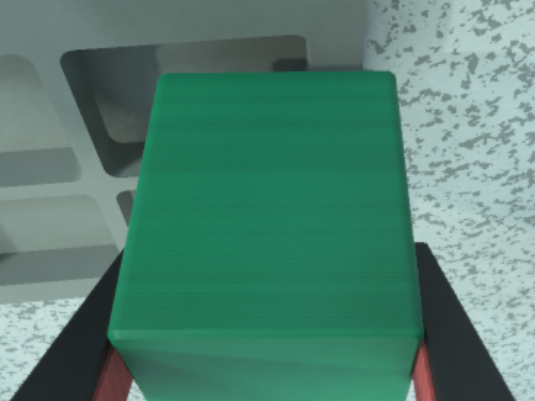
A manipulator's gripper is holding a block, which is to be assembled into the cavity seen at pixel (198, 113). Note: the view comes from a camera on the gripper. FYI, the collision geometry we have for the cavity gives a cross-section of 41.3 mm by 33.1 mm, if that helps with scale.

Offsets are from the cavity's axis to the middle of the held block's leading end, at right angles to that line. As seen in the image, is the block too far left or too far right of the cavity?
Too far right
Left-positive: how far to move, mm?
15 mm
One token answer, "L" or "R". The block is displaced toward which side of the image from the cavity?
R
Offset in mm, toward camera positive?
-1 mm
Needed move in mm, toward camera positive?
1 mm
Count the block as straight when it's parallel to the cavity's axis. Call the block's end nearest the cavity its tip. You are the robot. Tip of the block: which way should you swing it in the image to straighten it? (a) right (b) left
b
